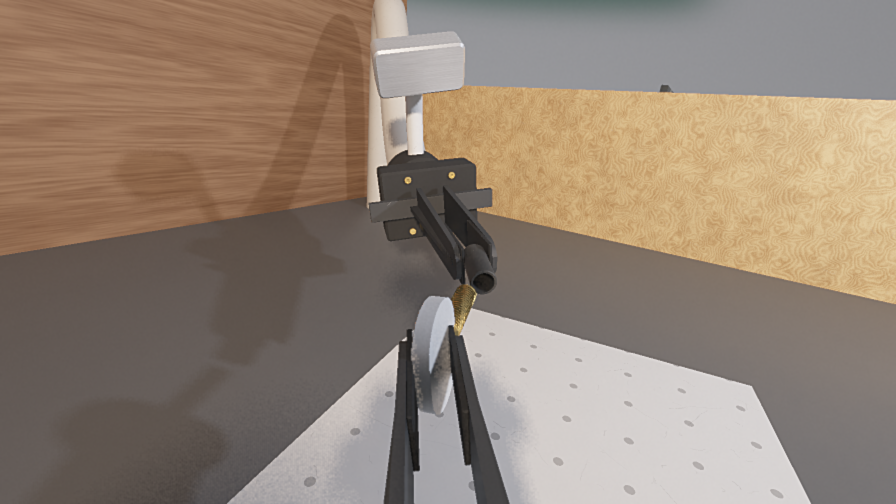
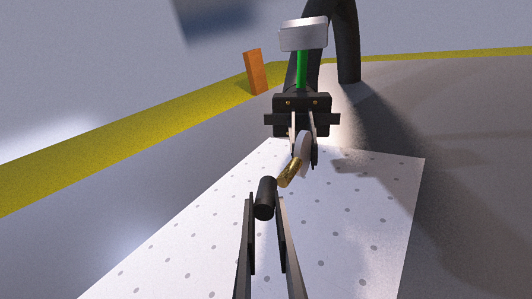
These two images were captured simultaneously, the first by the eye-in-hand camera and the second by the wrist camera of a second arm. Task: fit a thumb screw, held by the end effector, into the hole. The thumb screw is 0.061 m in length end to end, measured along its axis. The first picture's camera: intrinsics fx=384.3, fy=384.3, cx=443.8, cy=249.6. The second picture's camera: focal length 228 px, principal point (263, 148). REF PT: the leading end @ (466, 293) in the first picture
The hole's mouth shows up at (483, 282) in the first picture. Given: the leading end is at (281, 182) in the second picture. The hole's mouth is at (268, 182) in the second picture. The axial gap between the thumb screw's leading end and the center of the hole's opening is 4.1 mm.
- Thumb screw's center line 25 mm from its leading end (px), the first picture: (451, 322)
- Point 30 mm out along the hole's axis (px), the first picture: (497, 319)
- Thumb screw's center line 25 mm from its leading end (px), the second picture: (294, 165)
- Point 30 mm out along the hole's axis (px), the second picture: (272, 162)
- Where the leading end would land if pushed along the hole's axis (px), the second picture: (281, 185)
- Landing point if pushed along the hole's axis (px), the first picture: (464, 288)

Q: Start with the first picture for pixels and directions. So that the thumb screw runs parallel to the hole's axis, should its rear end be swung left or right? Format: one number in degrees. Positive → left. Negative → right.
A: -20

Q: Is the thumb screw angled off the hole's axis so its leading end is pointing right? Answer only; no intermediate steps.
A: Yes

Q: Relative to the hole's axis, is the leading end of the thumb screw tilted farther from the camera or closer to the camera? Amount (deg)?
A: 8° farther

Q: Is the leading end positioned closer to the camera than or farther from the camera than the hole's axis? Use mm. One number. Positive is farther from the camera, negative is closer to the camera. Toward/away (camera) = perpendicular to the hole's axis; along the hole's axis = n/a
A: 0.1
